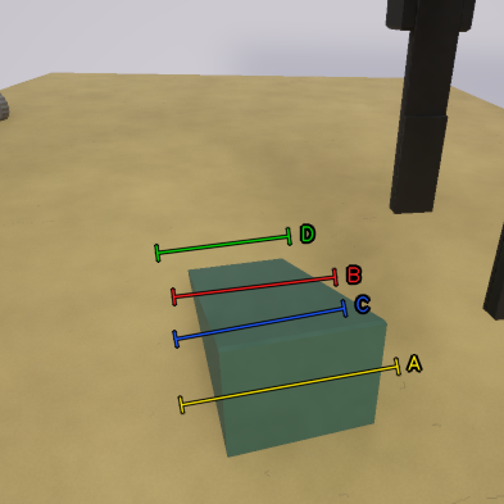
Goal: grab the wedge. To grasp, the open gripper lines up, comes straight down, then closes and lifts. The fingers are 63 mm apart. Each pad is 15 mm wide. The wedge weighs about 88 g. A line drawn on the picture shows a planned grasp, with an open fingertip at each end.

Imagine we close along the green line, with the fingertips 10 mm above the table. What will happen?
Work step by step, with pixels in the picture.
Open fingertips: (157, 253) and (288, 236)
Way in: clear.
Between the pads: nothing. They close 7 mm short of it.
Answer: The fingers miss it, and close on air.
